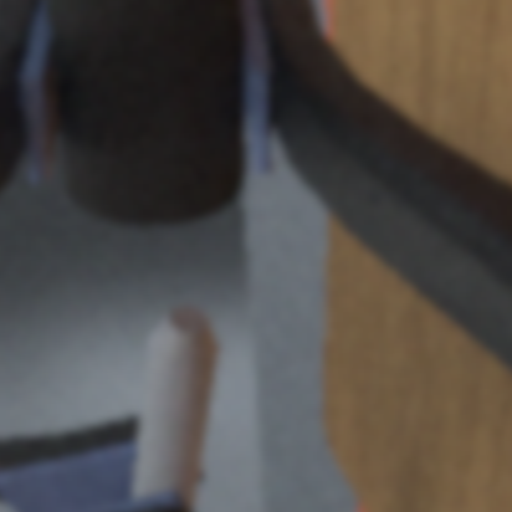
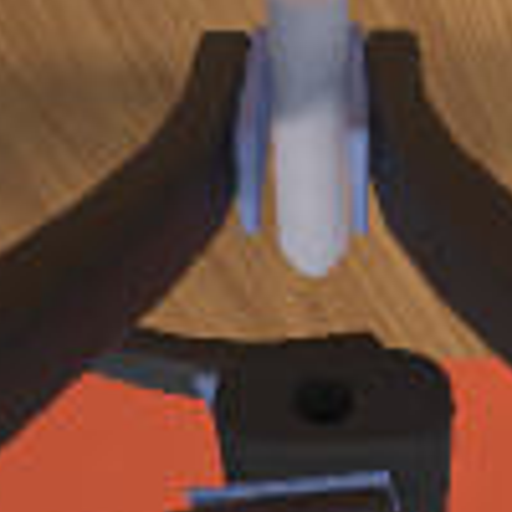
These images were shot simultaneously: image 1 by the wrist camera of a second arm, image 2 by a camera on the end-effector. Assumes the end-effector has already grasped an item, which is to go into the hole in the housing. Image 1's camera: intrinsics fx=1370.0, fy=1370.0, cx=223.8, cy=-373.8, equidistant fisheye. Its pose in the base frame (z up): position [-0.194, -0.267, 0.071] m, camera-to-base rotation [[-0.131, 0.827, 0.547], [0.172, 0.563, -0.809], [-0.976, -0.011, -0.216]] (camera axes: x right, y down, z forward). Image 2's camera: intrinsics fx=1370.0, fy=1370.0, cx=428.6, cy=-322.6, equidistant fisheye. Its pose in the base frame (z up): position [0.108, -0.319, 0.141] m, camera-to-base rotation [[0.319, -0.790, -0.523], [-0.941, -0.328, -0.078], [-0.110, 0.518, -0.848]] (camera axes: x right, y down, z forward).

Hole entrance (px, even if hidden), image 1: x=149, y=142
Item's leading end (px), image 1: x=187, y=319
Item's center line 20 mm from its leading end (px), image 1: x=174, y=419
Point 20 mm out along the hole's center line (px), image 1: x=159, y=271
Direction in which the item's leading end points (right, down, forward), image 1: [0.10, -0.95, -0.30]
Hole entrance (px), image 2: x=322, y=400
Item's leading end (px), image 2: x=314, y=261
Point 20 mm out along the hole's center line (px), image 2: x=317, y=317
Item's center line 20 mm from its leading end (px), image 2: x=311, y=171
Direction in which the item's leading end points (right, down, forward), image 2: [-0.04, 0.84, 0.54]
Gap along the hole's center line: 28.4 mm
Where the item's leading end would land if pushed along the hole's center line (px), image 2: x=321, y=384
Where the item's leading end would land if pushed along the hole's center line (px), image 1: x=176, y=141
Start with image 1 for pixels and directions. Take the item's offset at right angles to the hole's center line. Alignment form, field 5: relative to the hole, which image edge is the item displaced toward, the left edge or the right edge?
Right edge
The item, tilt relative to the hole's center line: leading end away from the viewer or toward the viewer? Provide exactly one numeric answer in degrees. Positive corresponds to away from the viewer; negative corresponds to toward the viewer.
-1
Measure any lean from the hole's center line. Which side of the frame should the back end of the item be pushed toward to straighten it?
Right
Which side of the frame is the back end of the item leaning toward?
Left
